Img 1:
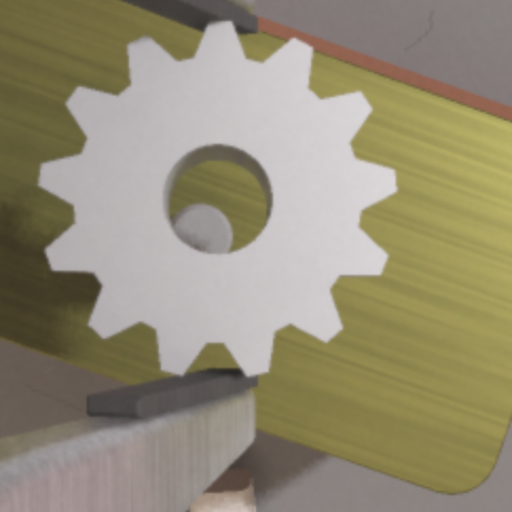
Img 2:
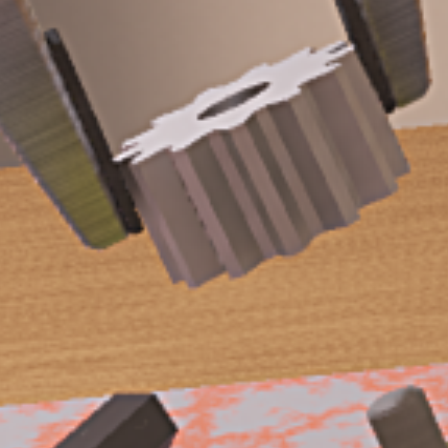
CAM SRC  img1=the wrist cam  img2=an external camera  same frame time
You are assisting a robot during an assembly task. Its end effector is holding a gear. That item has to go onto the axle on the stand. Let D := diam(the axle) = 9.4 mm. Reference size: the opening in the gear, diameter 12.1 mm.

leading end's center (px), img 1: [217, 209]
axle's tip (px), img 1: [199, 236]
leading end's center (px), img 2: [291, 222]
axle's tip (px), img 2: [393, 398]
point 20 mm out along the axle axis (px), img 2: [339, 277]
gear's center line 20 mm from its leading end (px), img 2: [234, 101]
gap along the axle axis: 30 mm
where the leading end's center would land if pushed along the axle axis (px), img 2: [371, 404]
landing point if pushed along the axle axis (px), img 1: [214, 214]
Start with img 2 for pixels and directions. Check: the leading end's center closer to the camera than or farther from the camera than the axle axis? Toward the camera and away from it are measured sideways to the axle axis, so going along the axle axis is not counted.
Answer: farther
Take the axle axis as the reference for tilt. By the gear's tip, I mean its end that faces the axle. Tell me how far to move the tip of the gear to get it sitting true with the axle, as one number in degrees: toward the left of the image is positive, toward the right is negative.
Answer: 2°
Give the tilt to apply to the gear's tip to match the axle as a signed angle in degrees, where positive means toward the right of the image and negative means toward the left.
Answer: -2°
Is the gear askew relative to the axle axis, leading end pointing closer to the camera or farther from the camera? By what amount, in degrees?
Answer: farther, 1°
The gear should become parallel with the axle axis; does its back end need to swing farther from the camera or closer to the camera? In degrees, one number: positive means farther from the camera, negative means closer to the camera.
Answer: 1
